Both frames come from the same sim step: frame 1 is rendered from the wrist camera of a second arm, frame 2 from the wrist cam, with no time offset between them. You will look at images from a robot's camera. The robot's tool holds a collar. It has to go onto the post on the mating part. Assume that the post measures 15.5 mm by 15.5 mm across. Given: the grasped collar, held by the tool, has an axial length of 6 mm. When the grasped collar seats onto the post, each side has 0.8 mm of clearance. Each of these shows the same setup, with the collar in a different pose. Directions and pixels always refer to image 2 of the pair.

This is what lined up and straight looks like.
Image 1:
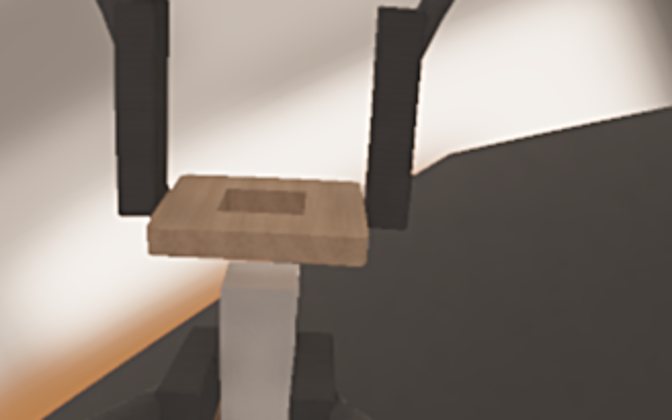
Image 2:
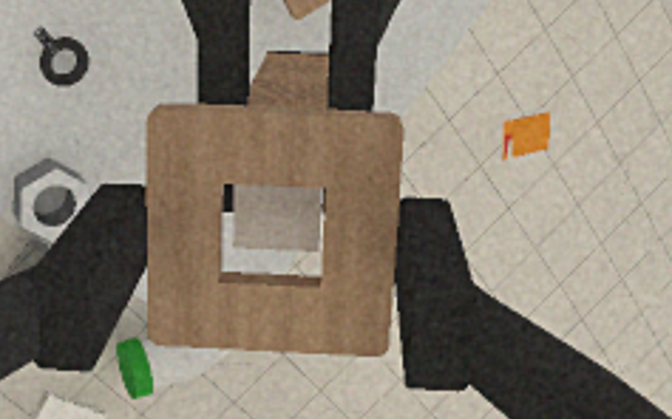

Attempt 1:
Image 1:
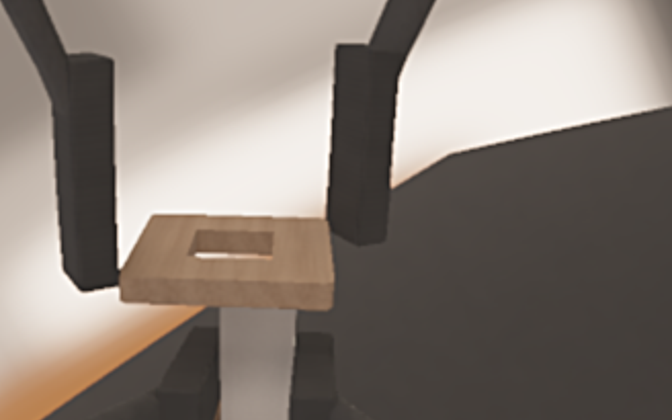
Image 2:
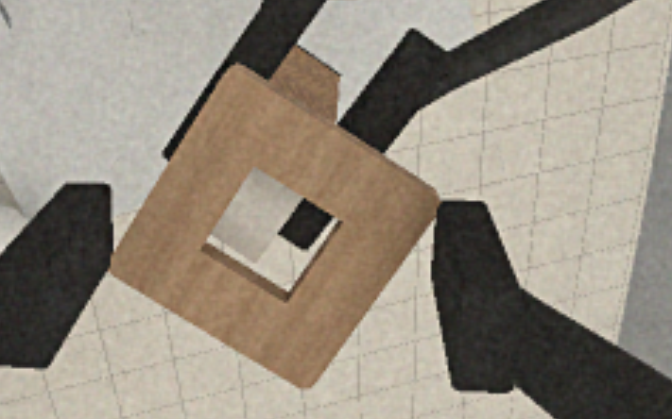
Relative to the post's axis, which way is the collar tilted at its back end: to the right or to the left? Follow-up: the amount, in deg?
0 degrees
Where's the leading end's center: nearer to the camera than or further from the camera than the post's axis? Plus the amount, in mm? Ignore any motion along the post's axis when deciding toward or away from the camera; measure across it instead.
further, 2 mm
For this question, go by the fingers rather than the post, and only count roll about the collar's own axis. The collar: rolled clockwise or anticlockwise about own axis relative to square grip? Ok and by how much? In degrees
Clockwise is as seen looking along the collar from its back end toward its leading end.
clockwise, 31 degrees
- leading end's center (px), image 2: (273, 226)
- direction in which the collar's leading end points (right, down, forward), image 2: [0.02, -0.37, 0.93]

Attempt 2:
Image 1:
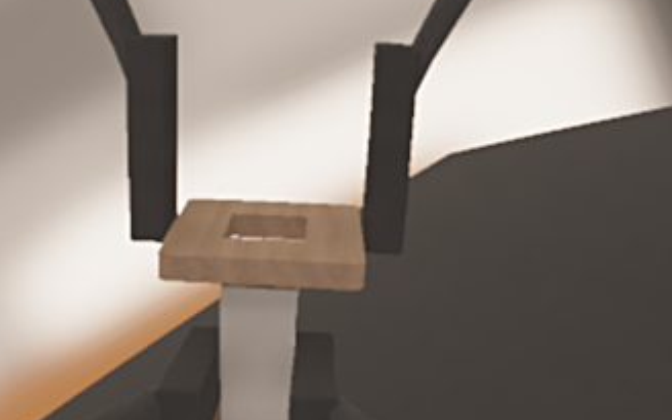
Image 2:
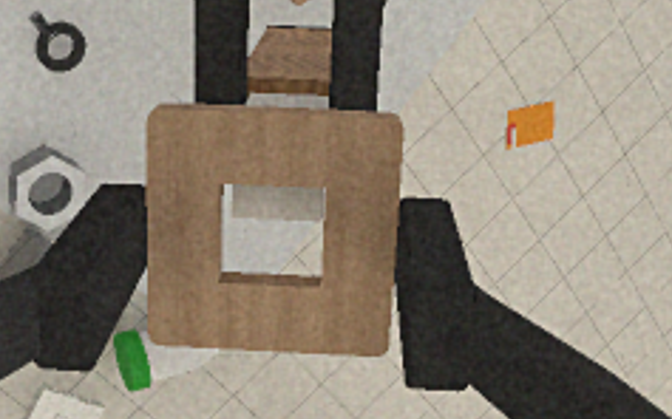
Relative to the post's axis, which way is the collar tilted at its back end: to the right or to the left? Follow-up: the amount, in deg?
0 degrees
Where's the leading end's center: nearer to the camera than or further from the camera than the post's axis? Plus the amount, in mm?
further, 8 mm
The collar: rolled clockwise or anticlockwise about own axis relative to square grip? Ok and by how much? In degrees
0 degrees
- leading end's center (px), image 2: (273, 226)
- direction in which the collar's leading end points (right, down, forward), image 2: [0.02, -0.37, 0.93]

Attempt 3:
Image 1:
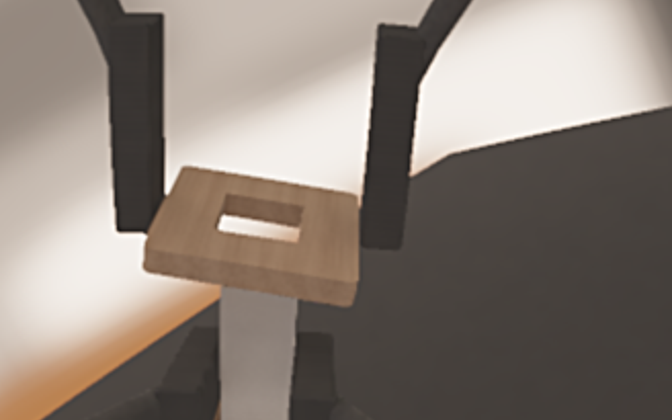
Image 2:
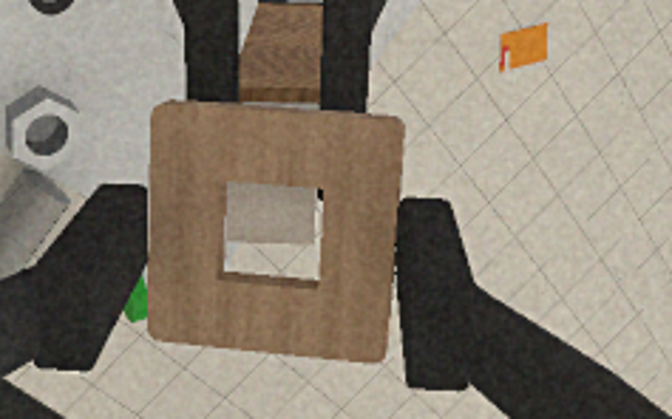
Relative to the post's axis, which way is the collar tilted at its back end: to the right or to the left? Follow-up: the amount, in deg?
left, 8 degrees
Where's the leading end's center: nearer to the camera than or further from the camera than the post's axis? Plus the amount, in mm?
further, 1 mm
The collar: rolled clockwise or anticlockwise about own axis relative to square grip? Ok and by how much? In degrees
clockwise, 1 degree
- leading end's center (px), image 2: (275, 227)
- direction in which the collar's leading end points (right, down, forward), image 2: [0.13, -0.32, 0.94]

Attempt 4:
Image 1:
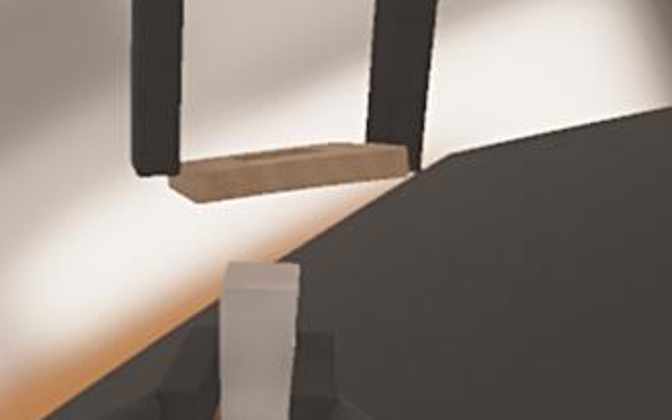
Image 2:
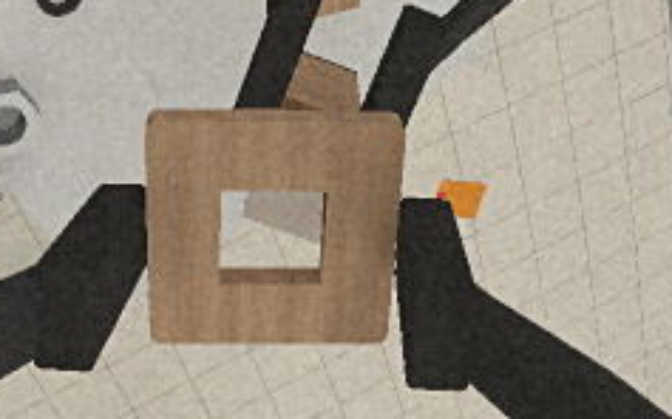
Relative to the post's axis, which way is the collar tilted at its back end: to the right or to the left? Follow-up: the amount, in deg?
right, 5 degrees
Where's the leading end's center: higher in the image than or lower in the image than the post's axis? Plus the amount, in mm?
0 mm
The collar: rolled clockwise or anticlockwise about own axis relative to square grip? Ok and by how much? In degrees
clockwise, 1 degree
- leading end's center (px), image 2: (271, 223)
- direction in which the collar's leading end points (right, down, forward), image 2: [-0.09, -0.52, 0.85]
